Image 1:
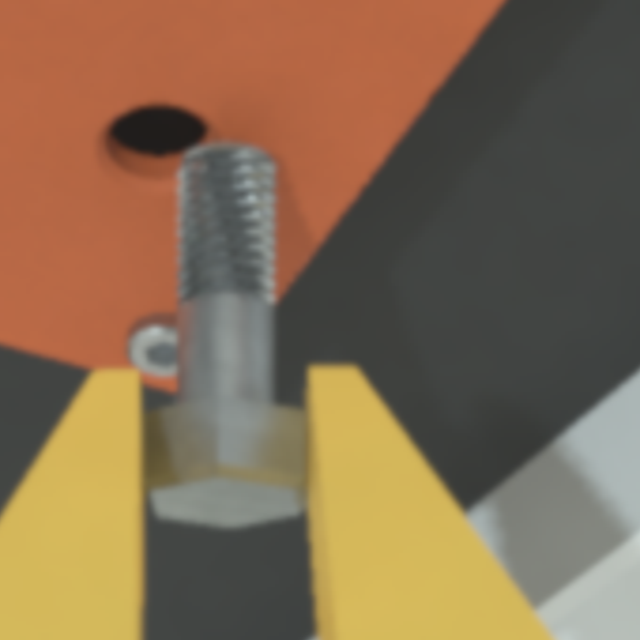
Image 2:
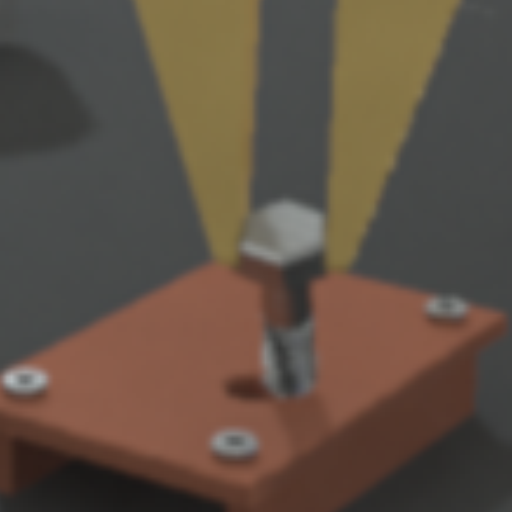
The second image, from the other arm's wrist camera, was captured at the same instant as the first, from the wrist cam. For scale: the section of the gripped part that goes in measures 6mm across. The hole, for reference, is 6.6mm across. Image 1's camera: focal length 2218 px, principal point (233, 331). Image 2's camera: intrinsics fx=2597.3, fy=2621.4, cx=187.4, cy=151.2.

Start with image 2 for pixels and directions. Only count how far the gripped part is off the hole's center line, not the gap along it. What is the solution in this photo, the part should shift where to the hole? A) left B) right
A
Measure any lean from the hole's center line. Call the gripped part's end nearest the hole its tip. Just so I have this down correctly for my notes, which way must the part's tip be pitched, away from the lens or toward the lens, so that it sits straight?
Toward
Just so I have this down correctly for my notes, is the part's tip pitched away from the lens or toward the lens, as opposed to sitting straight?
Away
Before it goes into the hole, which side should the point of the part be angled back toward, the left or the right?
It should be angled back toward the left.
